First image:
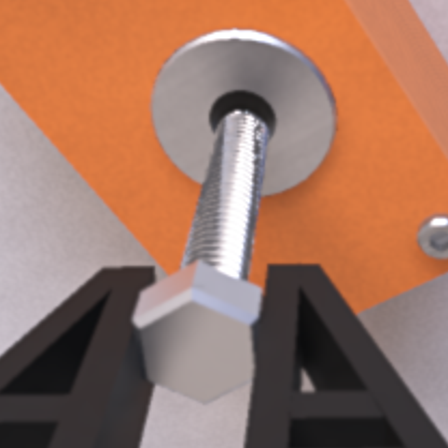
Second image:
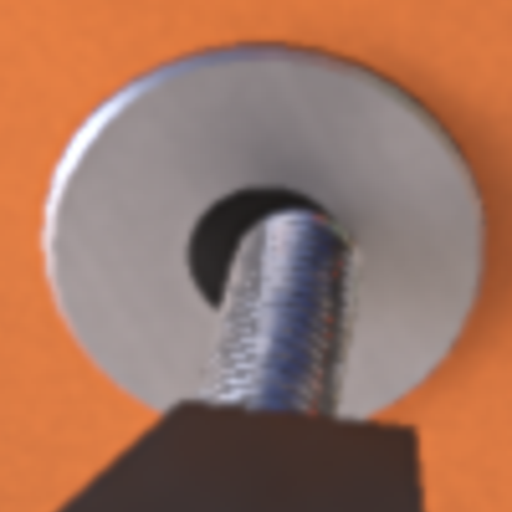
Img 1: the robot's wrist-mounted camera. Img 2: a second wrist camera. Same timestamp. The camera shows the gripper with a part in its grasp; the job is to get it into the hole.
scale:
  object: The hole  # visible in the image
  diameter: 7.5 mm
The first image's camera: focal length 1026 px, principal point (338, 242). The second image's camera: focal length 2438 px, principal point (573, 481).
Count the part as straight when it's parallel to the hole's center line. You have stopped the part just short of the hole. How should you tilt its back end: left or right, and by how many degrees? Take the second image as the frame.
Right, 6°
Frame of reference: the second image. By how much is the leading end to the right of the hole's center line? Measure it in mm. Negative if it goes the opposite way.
+1.6
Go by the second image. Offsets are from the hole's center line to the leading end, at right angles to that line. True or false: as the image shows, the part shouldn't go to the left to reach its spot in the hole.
False
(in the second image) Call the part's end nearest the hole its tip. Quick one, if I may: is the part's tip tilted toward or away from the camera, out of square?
Away
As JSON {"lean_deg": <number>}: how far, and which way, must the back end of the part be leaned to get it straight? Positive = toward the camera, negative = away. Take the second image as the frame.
{"lean_deg": -3}
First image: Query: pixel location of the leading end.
(243, 135)
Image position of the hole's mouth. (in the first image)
(242, 120)
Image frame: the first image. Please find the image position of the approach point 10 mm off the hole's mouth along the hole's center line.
(230, 167)
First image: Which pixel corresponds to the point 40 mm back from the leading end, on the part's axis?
(200, 341)
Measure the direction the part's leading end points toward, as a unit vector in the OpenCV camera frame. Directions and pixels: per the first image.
[0.00, -0.49, 0.87]
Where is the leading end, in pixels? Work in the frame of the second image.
(301, 265)
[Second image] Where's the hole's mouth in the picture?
(267, 257)
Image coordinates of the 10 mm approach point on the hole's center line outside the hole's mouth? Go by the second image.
(264, 365)
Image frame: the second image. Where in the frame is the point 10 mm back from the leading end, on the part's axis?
(278, 360)
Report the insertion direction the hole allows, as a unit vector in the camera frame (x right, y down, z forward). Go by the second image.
[-0.09, -0.54, 0.83]
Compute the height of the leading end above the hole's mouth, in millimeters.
0.5 mm
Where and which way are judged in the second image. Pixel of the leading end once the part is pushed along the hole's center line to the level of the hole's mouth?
(301, 260)
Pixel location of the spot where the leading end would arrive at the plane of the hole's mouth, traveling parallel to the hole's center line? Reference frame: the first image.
(243, 133)
